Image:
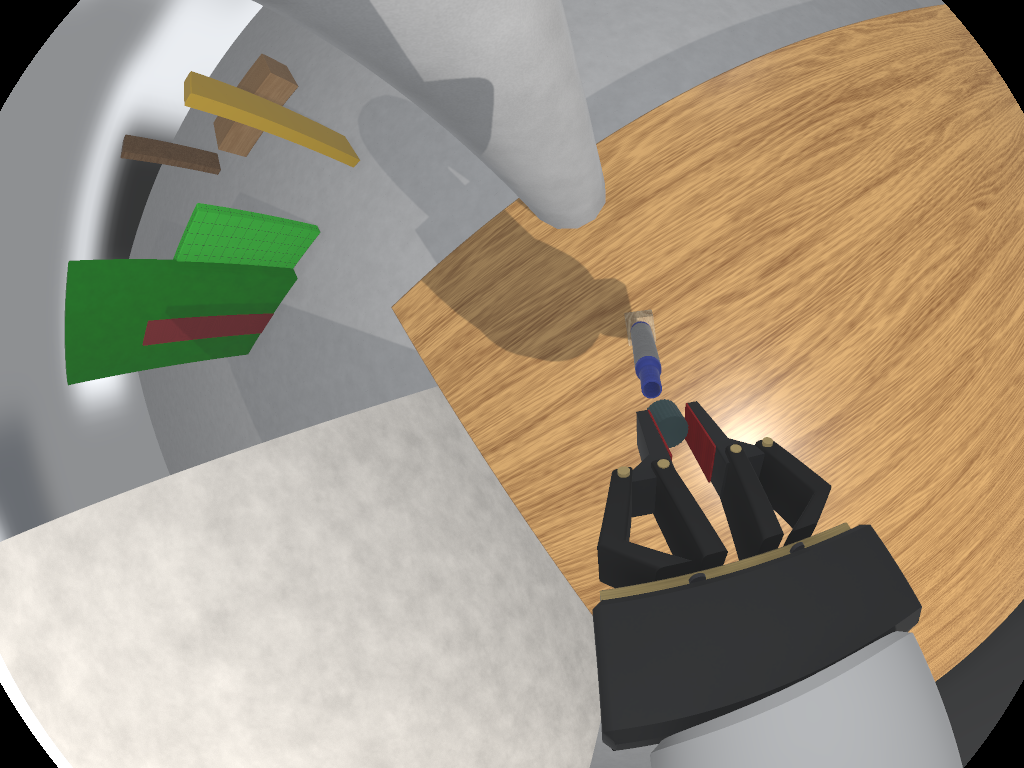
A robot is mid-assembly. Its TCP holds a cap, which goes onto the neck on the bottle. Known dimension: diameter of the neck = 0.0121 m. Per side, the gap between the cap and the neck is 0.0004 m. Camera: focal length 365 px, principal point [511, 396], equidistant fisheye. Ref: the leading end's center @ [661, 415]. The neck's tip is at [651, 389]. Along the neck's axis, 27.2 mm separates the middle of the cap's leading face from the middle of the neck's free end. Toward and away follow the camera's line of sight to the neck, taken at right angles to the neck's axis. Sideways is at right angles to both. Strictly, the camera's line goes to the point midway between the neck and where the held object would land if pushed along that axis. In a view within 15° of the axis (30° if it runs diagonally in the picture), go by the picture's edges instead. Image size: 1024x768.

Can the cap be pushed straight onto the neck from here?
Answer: Not yet. Tilt the cap's tail end 12° left, pivoting on its leading end. Shift the cap 2.7 mm left. Then slide it straight on.
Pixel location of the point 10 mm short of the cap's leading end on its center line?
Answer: [667, 426]
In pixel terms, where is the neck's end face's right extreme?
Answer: [662, 387]
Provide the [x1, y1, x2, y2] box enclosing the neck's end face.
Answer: [641, 380, 662, 398]
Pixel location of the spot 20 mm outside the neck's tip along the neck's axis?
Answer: [654, 408]
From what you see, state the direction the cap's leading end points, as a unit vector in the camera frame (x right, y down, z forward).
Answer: [0.05, -0.48, 0.87]
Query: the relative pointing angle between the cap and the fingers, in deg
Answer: 0
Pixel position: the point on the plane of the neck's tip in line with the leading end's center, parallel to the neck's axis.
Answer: [656, 388]
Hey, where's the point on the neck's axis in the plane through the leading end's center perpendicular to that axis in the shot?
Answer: [655, 415]
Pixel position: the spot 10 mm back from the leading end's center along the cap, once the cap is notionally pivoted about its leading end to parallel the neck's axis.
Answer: [663, 426]
